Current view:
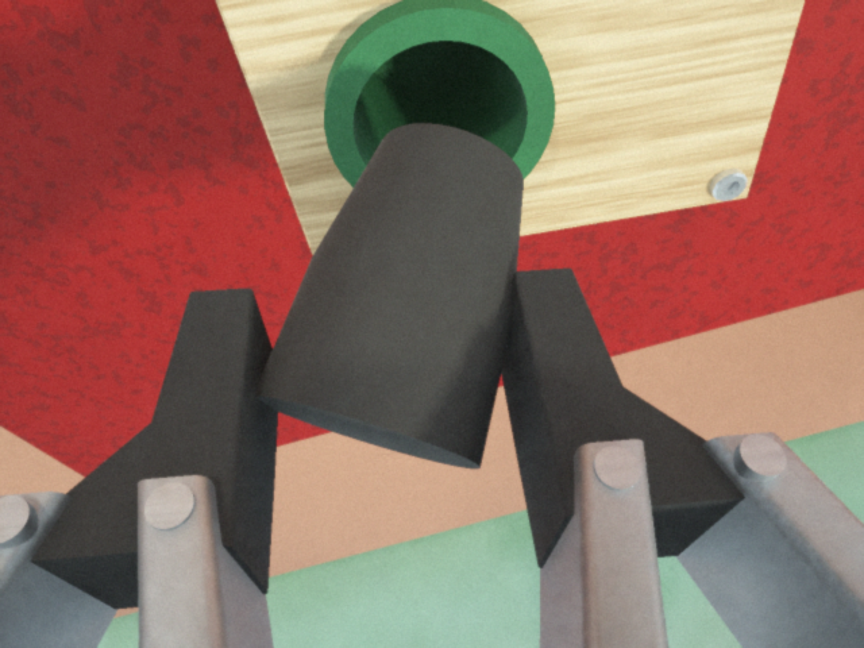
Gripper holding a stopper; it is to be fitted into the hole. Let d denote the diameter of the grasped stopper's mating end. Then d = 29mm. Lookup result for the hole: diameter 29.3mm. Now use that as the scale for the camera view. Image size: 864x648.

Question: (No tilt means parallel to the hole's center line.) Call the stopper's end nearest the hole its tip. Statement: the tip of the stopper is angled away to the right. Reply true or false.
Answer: true
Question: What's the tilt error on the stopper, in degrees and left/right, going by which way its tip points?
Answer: 26° right
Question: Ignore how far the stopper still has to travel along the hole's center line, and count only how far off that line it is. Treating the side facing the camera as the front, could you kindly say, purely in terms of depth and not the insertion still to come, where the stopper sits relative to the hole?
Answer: In front of it
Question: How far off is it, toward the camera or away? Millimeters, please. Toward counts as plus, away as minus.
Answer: +2.6 mm
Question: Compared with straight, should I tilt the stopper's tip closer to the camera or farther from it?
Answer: Farther from the camera.
